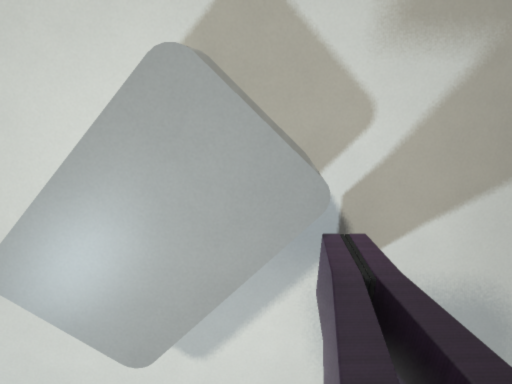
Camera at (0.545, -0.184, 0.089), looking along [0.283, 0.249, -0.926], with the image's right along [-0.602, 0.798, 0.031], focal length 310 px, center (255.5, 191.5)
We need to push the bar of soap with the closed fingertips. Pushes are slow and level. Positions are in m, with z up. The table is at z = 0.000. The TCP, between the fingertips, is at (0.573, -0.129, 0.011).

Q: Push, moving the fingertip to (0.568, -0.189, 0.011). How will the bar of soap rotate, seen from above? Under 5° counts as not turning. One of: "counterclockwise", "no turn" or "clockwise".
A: counterclockwise
